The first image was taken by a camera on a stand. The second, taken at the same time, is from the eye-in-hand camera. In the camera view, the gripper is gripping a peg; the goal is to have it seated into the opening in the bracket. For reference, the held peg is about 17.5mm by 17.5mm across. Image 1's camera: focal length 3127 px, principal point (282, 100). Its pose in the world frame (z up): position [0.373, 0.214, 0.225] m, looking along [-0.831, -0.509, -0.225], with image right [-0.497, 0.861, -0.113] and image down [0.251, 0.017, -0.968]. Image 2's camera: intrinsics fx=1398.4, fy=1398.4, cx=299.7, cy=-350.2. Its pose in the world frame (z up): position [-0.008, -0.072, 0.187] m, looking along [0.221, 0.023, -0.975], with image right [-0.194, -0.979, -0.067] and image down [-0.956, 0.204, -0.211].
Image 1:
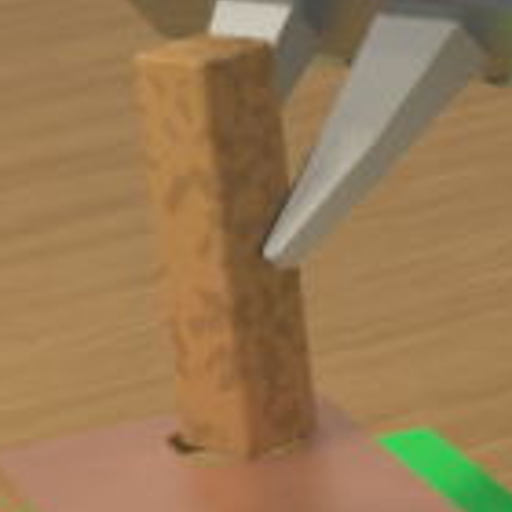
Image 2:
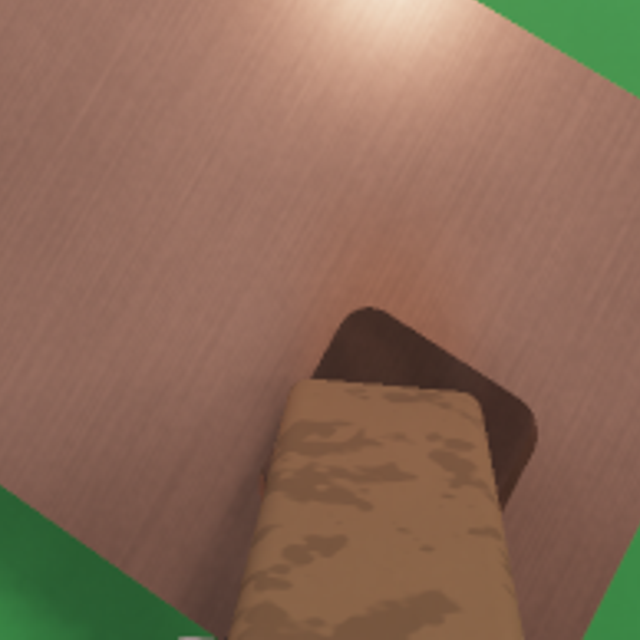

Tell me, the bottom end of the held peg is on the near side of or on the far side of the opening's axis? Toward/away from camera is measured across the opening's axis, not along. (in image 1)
Far side
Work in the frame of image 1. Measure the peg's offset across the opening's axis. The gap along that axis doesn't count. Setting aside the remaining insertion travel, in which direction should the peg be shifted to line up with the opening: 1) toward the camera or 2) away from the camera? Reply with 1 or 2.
1
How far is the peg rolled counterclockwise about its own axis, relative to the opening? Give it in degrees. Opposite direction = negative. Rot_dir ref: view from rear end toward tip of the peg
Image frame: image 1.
+27
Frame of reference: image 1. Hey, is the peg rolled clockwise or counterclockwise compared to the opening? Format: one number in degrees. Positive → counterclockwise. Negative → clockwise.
+27
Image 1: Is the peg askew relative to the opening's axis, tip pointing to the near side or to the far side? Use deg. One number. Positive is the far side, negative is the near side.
0
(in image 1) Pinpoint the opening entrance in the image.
(233, 441)
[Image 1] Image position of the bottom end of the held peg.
(250, 436)
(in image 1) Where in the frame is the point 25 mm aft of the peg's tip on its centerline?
(233, 296)
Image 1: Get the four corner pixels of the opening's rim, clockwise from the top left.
(162, 436), (271, 413), (307, 445), (194, 470)
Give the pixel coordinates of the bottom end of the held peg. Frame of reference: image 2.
(380, 490)
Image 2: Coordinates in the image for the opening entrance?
(397, 458)
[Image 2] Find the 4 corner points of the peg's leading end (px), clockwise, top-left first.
(294, 382), (476, 398), (469, 602), (282, 584)
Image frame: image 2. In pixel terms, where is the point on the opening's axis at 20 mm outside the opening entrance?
(397, 551)
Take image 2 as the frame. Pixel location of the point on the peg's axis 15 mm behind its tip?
(378, 562)
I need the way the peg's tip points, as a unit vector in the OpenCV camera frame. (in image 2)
[0.07, 0.21, 0.98]
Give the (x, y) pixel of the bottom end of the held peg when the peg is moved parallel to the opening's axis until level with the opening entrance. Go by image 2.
(380, 489)
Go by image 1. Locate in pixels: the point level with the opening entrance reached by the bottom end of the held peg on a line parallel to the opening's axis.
(250, 437)
